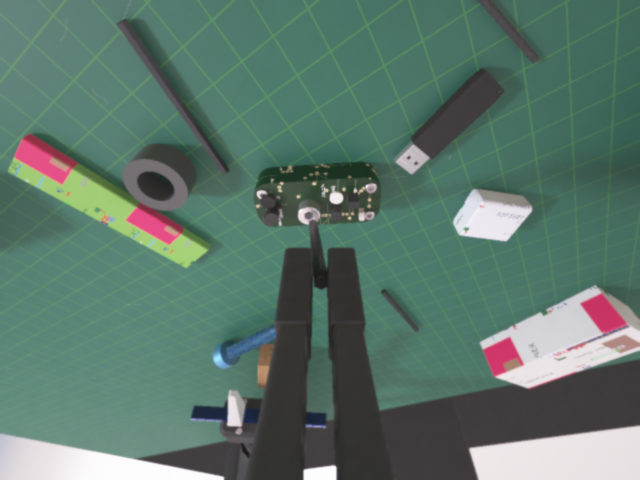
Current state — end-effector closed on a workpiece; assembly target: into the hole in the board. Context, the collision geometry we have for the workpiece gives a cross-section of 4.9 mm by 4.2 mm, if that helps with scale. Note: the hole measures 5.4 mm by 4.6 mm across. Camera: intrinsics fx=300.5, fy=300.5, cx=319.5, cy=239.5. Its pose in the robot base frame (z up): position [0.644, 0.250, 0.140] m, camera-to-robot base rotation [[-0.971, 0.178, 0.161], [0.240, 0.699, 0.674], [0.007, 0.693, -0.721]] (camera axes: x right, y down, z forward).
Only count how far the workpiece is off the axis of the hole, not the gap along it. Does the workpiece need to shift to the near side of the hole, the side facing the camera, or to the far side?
near

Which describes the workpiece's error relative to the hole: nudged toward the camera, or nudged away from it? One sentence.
It's nudged away from the camera.

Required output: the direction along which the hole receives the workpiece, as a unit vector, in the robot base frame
[0.00, 0.00, -1.00]

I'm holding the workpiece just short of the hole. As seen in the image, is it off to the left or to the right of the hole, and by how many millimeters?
To the right, 2 mm

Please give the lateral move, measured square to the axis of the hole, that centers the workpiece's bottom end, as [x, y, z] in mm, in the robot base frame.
[1.2, -3.3, 0.0]

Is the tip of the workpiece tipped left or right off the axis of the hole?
left

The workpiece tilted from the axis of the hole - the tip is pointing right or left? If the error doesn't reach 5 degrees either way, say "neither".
neither

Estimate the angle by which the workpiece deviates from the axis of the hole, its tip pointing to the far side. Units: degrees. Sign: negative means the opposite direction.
26

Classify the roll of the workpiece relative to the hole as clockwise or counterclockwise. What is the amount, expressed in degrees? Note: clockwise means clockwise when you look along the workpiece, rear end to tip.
Can't tell exactly from this view: probably between 16 degrees clockwise and 16 degrees counterclockwise. A closer look or another angle would help.

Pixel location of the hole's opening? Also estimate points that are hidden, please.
[308, 216]

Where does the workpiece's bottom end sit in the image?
[312, 223]

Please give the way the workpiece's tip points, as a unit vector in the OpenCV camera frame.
[-0.06, -0.30, 0.95]

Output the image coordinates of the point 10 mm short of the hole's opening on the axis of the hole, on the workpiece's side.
[308, 229]

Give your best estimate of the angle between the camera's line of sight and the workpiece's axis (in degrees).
15

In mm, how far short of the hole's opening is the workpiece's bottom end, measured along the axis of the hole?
2 mm

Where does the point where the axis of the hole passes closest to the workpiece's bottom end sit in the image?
[308, 219]

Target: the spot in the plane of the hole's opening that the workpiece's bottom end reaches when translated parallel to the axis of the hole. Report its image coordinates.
[312, 220]
